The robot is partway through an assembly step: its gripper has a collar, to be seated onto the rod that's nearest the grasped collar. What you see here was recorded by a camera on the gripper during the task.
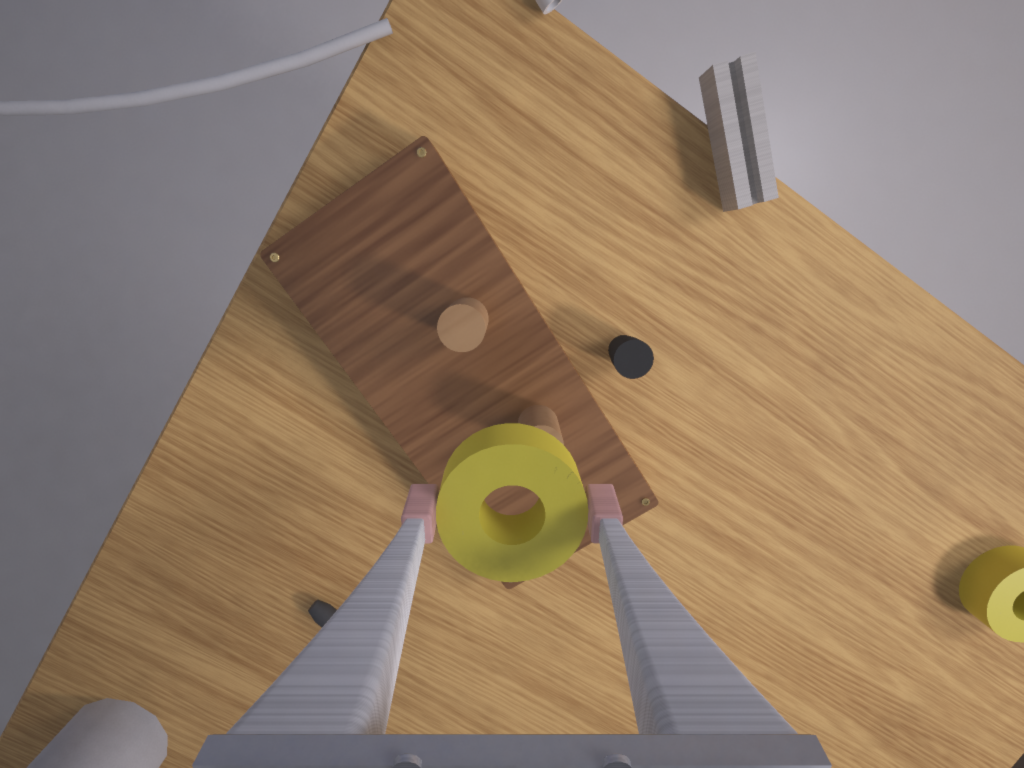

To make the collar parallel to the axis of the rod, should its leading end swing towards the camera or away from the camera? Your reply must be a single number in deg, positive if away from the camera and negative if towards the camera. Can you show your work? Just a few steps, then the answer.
If it were straight, the collar would be seen about 25° from end-on
It's seen about 26° from end-on
Its back end leans 26 - 25 = 1° away from the camera, so its leading end points towards the camera
Final answer: 1
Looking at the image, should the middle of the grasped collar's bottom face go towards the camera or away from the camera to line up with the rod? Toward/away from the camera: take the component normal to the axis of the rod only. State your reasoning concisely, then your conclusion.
Leading end at (511, 488), rod at (541, 447)
Gap along the axis ≈ 44.8 mm
Pushed straight on, it lands at (511, 442)
Its miss has a component of 6.1 px towards the camera
Scale that way ≈ 2.21 px/mm
Offset = 6.1 / 2.21 = 2.8 mm
Final answer: away
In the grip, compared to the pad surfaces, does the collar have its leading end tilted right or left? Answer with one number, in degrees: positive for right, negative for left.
-1
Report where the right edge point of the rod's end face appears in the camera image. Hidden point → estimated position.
(564, 445)
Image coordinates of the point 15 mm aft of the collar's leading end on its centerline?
(512, 509)
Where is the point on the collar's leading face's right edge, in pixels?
(579, 482)
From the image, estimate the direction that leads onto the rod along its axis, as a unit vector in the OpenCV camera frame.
[0.00, -0.24, 0.97]
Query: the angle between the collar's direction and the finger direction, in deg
7°
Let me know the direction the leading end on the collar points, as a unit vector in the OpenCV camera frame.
[-0.02, -0.26, 0.96]
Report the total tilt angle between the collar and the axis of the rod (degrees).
2°
